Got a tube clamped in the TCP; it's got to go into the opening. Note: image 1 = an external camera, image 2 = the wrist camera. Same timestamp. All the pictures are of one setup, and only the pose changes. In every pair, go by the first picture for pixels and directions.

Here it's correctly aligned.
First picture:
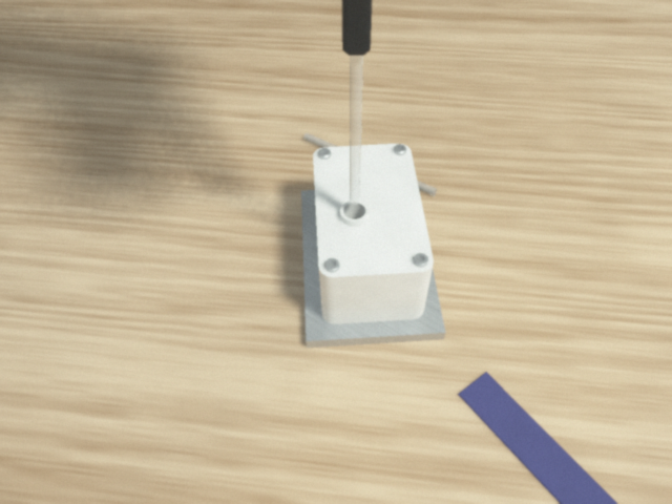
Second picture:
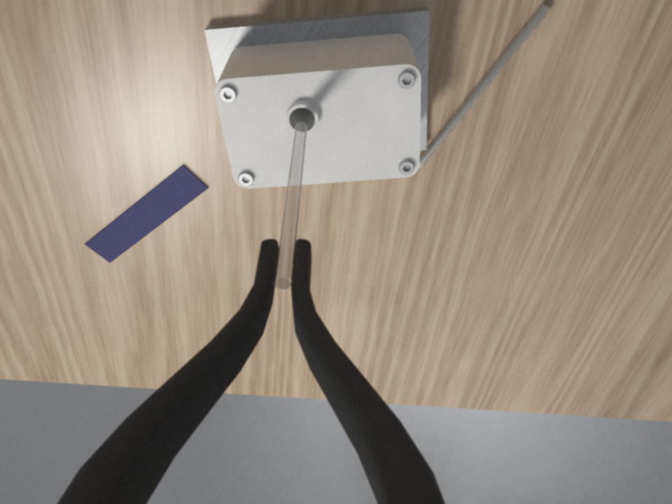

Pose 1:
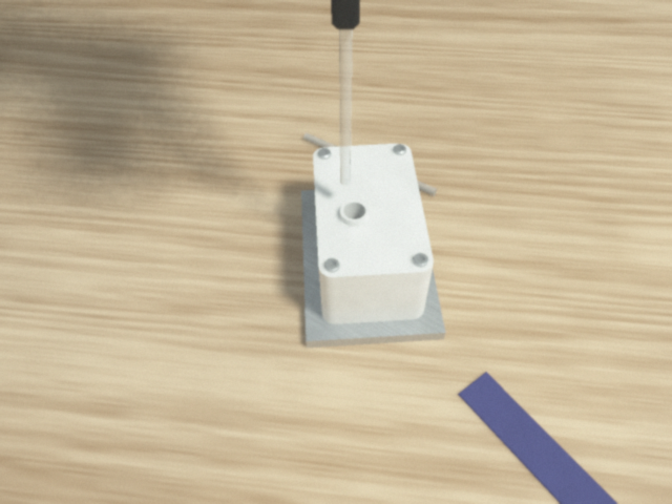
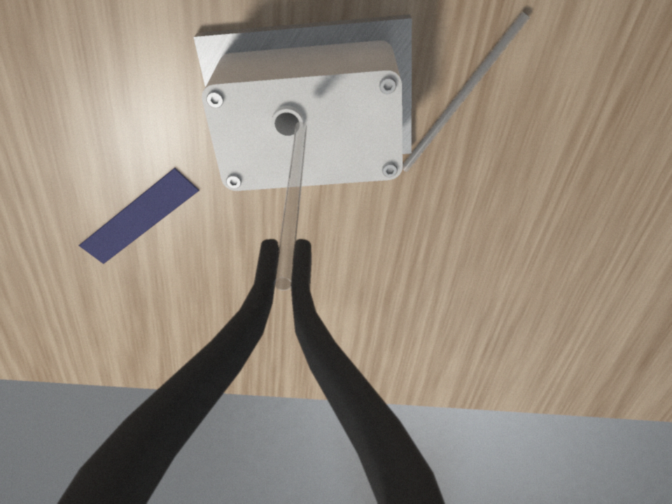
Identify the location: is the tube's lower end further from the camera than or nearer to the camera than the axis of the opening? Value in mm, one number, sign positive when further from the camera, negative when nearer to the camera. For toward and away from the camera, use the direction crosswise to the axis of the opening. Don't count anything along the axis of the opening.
+6.4

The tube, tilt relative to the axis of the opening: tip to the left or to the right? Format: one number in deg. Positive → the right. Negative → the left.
-0.4

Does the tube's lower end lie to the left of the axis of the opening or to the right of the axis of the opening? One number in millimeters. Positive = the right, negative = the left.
-4.1

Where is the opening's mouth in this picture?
[354, 210]

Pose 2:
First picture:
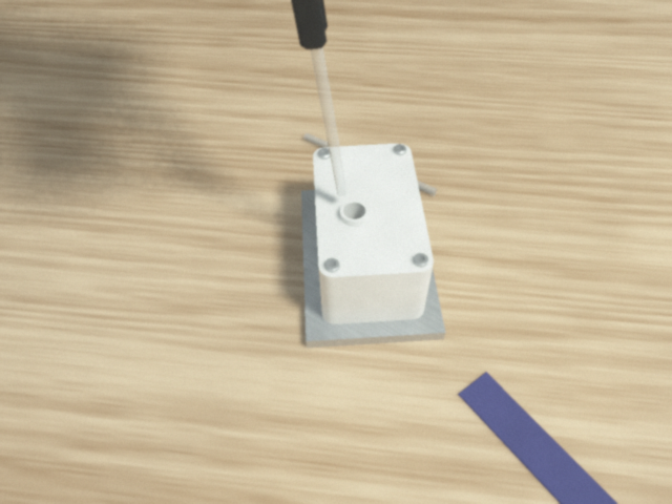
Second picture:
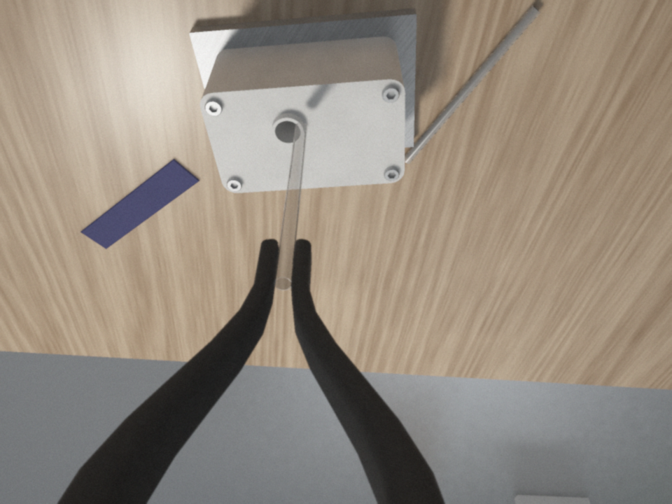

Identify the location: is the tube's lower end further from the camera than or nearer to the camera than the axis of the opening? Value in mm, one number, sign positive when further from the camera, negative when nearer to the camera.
+5.9

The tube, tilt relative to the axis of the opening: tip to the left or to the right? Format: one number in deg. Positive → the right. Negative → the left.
+6.5

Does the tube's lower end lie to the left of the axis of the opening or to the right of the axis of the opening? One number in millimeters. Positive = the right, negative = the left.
-5.5

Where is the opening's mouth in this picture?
[354, 210]

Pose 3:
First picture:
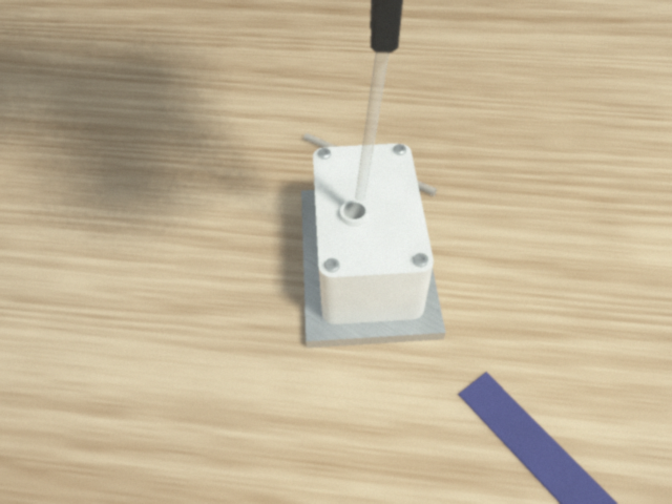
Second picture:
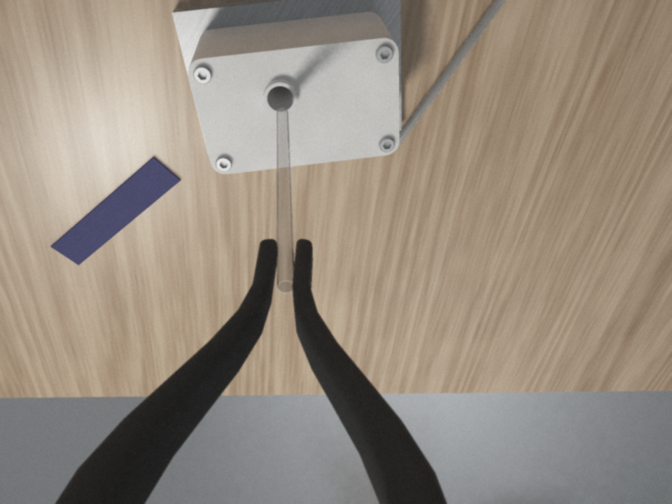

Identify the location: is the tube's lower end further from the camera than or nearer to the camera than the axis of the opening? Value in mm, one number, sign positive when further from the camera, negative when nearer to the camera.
+0.6

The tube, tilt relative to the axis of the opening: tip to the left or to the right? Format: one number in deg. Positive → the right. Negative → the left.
-5.0

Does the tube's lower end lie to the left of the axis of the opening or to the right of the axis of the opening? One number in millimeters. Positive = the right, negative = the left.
+2.3

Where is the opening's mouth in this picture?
[354, 210]

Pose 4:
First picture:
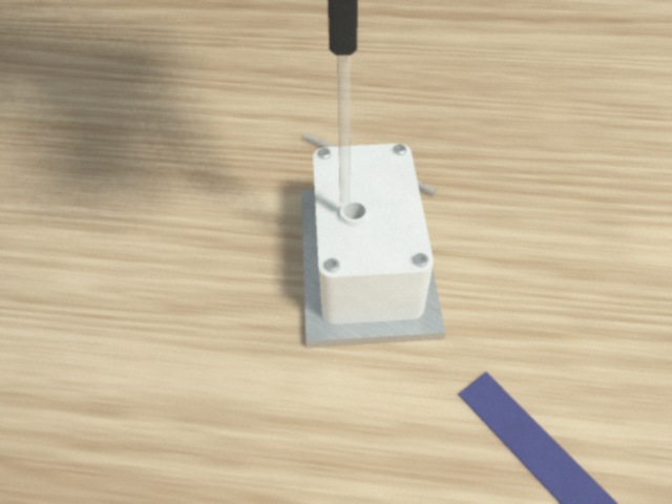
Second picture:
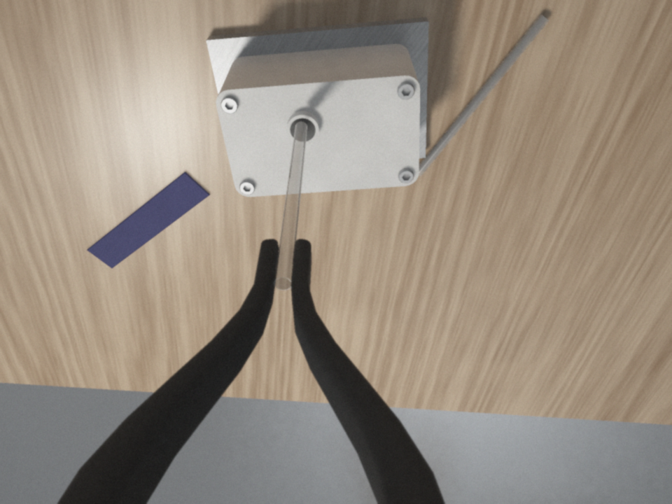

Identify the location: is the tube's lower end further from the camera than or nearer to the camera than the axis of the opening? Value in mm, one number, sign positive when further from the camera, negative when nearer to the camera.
-0.1

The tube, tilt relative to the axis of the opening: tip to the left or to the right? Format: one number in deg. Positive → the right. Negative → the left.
0.0

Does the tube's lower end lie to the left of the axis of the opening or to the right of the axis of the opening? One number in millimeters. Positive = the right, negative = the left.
-4.3

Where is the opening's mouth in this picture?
[354, 210]

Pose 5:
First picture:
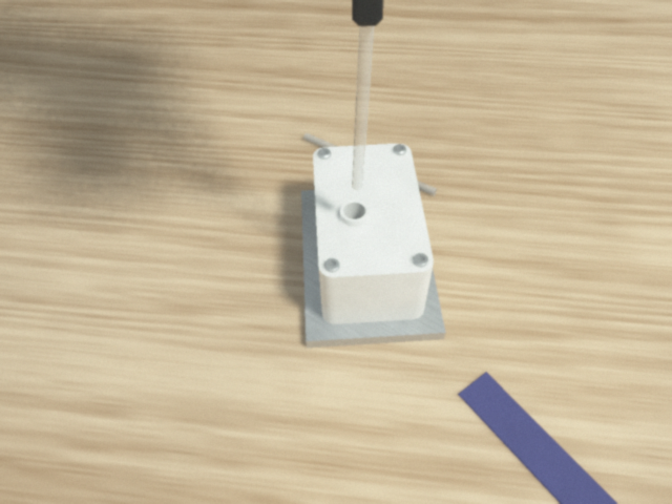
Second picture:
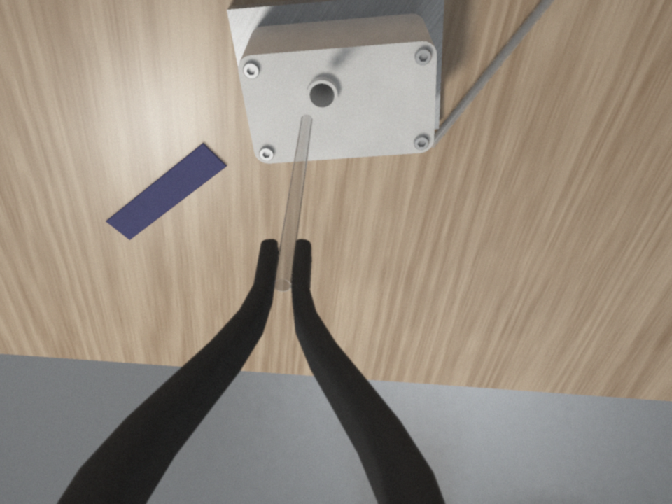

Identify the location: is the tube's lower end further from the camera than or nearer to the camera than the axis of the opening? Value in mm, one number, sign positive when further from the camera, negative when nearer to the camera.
-5.2

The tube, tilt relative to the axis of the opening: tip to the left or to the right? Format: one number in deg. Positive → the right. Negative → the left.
-1.7

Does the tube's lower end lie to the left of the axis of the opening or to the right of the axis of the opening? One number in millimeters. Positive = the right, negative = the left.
+1.0

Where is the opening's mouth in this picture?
[354, 210]
